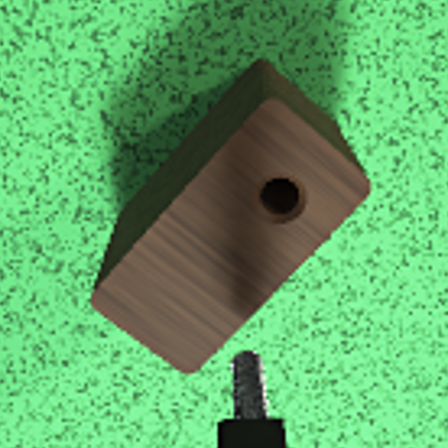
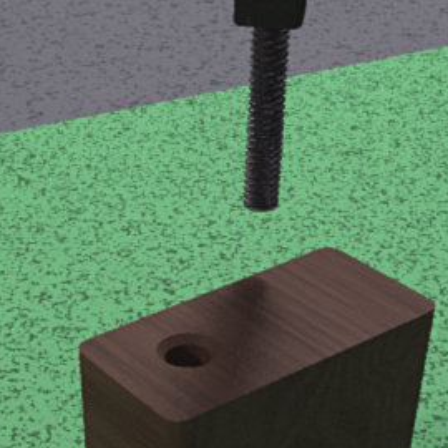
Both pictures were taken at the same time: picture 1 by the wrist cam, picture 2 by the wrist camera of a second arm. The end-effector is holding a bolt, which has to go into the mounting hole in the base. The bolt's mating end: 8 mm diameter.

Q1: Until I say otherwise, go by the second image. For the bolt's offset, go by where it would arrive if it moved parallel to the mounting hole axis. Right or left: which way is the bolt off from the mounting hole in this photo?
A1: It's off to the right.
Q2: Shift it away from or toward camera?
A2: Toward
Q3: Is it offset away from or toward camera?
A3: Away
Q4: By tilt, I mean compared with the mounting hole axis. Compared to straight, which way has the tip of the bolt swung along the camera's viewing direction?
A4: Toward the camera
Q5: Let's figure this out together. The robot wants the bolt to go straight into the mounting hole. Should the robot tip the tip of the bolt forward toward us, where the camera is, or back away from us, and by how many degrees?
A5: Back away from us, 6.3 degrees.
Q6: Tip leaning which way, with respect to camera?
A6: Toward the camera.
